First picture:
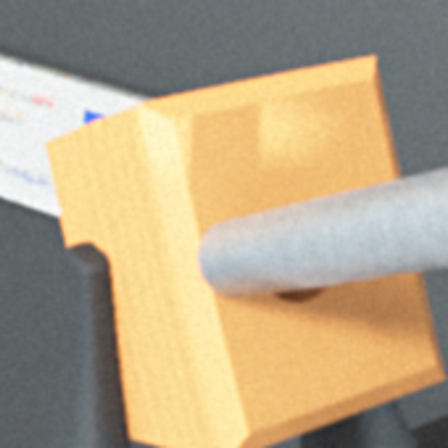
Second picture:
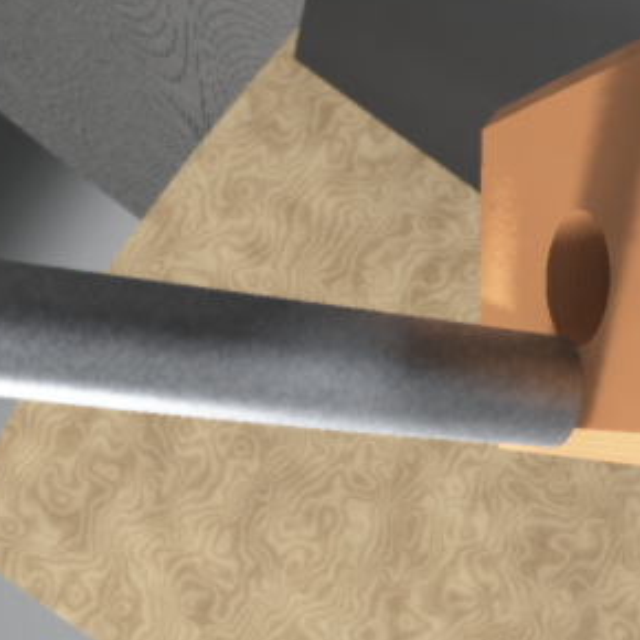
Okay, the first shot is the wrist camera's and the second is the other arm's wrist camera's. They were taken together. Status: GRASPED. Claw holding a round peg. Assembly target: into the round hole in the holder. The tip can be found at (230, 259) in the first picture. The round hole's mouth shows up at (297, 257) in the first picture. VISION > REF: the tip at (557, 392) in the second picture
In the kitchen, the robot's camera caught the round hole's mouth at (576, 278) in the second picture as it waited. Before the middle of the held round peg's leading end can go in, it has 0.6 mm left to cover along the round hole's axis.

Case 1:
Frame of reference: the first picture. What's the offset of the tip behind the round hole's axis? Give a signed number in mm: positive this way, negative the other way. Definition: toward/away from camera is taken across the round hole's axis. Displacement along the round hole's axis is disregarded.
-6.9
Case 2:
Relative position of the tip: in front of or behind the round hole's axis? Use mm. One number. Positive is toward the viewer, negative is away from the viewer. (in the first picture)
+6.9
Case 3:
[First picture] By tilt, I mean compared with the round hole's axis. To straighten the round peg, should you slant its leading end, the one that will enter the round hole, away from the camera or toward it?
away
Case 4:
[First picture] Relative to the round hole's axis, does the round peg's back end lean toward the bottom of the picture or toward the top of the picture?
Up
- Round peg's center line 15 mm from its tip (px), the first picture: (331, 240)
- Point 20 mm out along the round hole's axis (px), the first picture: (419, 249)
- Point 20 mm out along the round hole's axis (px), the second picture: (243, 273)
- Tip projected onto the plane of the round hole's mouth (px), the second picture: (566, 391)
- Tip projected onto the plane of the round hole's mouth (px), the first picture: (227, 260)
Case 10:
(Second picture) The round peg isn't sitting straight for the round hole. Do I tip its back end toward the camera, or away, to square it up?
Toward
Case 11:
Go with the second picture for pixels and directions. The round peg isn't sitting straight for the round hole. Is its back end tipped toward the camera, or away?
Away
